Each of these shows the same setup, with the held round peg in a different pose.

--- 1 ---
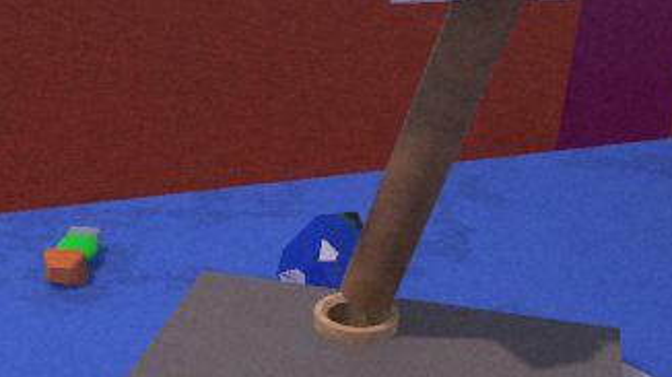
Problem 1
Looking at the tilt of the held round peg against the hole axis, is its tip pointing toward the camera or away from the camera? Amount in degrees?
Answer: Away, 6°
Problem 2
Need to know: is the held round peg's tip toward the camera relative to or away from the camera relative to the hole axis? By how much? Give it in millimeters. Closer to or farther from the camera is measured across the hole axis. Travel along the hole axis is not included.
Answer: Toward, 0.5 mm
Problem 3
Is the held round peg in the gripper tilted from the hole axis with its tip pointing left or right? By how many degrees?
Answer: Left, 16°
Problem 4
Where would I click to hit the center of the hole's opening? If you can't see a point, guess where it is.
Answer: (357, 310)
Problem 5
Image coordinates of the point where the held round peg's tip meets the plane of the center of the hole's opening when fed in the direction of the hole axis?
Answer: (364, 312)
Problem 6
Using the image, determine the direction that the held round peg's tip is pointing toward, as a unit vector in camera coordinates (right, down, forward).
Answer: [-0.33, 0.71, 0.63]
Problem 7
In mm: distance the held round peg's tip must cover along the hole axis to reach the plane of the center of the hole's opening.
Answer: 3.8 mm

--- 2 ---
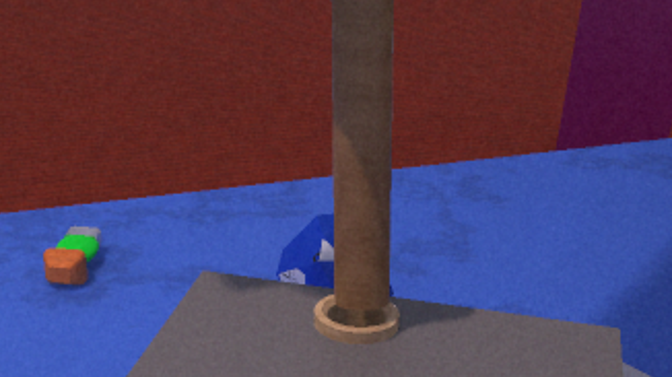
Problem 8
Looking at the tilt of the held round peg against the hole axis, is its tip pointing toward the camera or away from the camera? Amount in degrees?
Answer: Toward, 8°
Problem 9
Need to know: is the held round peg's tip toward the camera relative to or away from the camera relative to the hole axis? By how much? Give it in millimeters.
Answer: Toward, 1.9 mm
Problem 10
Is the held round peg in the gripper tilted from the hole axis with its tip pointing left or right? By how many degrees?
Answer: Right, 4°
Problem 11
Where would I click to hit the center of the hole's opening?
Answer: (357, 310)
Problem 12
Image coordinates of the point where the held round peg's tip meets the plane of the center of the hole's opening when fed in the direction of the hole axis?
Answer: (361, 314)
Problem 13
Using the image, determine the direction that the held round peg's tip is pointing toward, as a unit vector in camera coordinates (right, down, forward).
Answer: [0.00, 0.89, 0.46]
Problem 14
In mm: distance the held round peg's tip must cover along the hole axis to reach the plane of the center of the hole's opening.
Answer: 3.0 mm

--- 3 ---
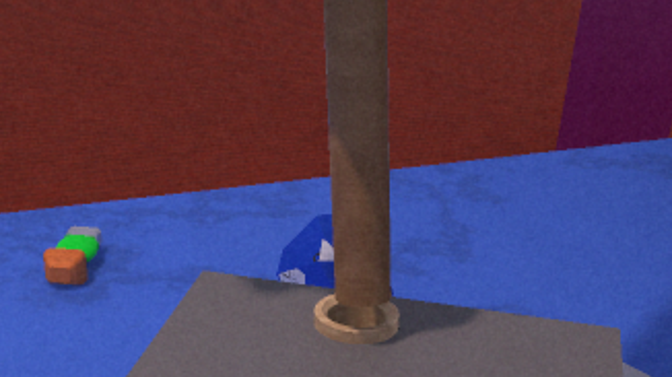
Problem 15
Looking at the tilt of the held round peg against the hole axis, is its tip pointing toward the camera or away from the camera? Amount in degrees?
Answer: Toward, 7°
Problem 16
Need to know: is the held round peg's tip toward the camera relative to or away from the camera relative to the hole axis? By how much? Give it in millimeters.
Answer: Toward, 4.7 mm
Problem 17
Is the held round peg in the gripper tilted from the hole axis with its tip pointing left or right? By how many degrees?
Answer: Right, 6°
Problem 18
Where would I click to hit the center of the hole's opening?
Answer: (357, 310)
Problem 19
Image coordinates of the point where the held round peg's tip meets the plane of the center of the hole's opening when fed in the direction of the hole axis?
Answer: (361, 321)
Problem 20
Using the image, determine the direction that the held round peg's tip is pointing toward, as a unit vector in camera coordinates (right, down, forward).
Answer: [0.03, 0.88, 0.47]
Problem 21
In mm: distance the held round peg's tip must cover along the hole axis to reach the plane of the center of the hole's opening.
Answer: 5.3 mm

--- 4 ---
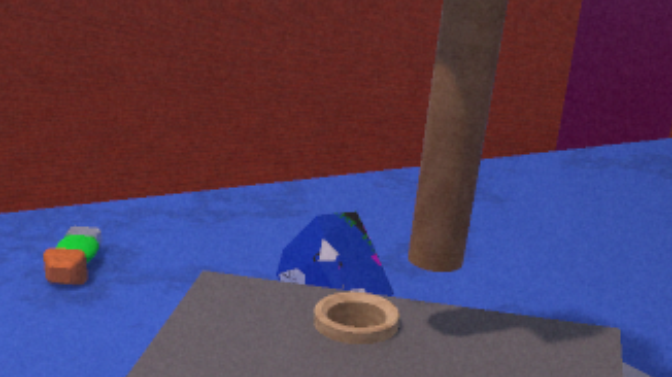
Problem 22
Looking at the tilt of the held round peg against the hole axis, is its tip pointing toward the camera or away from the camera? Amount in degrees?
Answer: Toward, 1°
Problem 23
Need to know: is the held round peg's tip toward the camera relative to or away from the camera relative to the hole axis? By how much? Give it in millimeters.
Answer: Away, 1.1 mm
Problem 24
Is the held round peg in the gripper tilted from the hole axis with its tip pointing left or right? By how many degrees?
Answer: Left, 2°
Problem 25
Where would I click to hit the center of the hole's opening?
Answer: (357, 310)
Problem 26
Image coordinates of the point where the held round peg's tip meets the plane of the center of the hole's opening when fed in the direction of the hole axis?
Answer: (428, 314)
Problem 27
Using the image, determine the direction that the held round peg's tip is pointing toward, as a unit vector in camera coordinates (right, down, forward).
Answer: [-0.10, 0.82, 0.56]
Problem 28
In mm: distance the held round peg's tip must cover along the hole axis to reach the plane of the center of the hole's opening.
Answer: 12.1 mm
